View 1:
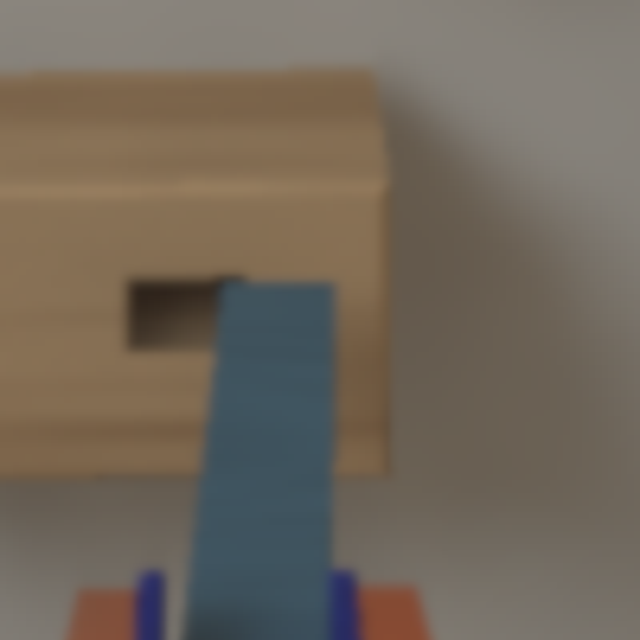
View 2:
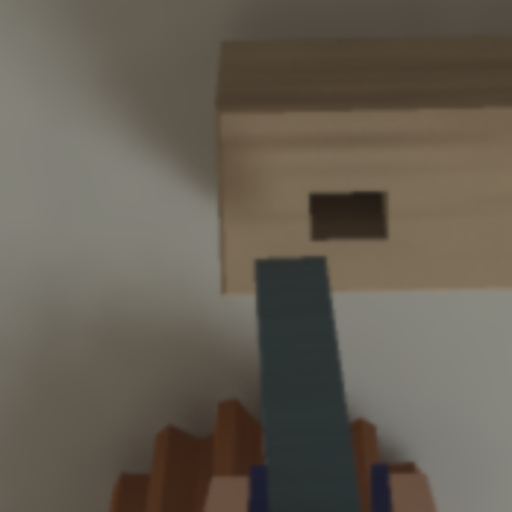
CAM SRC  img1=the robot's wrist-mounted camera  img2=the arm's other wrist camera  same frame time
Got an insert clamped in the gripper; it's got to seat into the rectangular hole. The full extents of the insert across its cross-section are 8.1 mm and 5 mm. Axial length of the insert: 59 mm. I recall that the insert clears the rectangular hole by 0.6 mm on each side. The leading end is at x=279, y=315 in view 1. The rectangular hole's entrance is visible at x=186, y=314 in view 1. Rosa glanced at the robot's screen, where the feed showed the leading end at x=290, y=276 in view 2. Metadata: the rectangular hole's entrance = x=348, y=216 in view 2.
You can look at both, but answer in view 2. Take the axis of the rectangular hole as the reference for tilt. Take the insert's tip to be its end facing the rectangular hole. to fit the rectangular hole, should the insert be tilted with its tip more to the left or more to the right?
right
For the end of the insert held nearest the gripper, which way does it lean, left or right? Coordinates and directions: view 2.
right
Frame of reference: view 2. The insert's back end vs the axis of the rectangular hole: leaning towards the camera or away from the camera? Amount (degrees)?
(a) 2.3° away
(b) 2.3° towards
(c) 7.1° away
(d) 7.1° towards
a
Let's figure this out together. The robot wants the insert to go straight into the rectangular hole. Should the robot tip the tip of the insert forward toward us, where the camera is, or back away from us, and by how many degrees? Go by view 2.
Back away from us, 2.3 degrees.
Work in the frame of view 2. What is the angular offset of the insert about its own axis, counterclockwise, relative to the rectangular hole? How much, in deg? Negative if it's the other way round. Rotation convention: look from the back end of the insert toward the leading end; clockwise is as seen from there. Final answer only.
0.0
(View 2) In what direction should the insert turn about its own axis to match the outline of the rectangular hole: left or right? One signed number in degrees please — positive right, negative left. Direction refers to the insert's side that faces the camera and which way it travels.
0.0
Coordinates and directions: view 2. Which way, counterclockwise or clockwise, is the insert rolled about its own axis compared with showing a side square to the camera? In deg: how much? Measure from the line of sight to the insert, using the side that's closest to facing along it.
clockwise, 3.7°
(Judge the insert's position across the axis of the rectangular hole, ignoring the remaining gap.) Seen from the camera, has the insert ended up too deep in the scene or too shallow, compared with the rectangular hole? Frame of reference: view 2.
Too deep
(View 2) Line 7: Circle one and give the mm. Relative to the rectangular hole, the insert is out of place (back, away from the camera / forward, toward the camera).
Back, away from the camera, 3.5 mm
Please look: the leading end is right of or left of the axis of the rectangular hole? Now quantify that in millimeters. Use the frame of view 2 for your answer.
left, 7.1 mm
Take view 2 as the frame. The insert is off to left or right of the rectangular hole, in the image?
Left
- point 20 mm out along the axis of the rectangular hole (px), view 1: x=179, y=457
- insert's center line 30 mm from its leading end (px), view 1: x=265, y=537
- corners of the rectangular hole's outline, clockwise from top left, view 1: x=124, y=277, x=246, y=276, x=248, y=351, x=126, y=352
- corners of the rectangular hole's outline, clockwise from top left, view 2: x=309, y=192, x=387, y=191, x=388, y=239, x=310, y=240
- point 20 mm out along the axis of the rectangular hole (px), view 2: x=357, y=301
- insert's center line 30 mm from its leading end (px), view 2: x=306, y=440
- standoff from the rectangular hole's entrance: 7.3 mm
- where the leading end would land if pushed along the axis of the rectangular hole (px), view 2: x=290, y=246
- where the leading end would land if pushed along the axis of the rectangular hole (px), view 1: x=278, y=267
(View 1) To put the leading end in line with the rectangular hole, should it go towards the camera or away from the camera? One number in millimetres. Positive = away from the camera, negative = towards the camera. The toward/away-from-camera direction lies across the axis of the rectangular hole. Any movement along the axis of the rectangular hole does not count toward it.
3.9
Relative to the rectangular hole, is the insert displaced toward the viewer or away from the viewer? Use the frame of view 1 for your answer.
Toward the viewer
